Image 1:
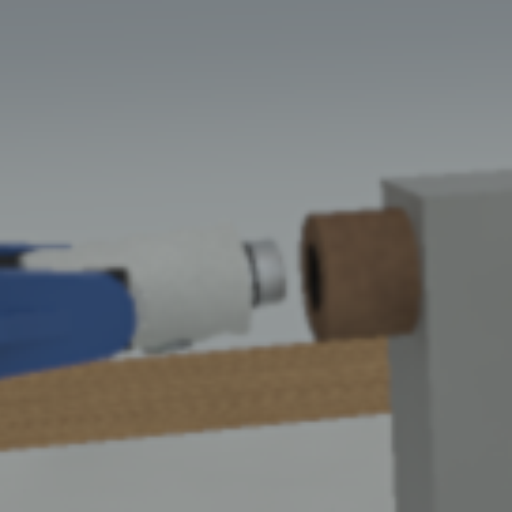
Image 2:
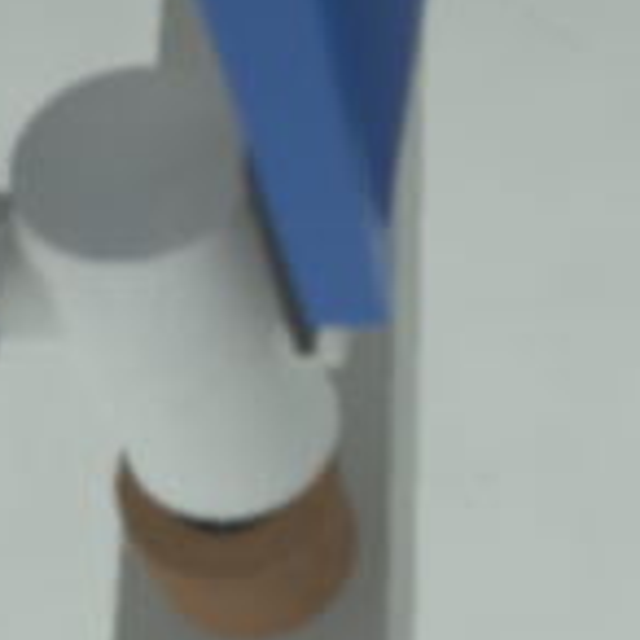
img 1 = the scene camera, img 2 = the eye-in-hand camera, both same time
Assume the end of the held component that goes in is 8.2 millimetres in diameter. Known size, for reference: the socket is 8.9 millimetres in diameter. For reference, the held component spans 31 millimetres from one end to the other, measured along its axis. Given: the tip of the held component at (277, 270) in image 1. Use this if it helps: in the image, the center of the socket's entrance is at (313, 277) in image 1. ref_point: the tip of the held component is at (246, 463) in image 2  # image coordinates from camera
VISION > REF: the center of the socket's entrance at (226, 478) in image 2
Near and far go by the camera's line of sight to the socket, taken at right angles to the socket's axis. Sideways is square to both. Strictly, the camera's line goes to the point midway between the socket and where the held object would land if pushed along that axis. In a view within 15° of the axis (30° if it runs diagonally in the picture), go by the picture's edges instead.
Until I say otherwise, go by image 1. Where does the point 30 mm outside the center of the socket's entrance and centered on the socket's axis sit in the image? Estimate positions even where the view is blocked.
(73, 296)
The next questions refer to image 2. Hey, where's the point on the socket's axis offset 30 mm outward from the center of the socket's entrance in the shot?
(125, 242)
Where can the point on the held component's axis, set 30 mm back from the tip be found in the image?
(137, 179)
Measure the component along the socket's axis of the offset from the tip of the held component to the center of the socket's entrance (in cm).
0.4 cm
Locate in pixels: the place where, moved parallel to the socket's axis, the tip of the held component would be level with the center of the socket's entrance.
(256, 489)
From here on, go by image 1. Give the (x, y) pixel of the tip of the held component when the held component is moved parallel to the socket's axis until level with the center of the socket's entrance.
(309, 268)
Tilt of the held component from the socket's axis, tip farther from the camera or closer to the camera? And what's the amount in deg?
farther, 1°
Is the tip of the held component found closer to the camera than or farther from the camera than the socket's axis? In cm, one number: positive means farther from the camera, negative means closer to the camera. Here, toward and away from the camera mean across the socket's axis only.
0.2
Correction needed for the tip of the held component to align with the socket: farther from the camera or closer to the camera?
closer
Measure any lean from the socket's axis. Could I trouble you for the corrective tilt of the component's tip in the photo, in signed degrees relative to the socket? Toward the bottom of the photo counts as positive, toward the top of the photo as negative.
+4°
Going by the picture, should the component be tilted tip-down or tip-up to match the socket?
tip-down
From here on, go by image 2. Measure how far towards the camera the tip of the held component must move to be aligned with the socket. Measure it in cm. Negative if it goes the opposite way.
-0.2
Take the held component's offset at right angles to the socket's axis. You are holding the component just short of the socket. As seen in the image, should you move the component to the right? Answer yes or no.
No
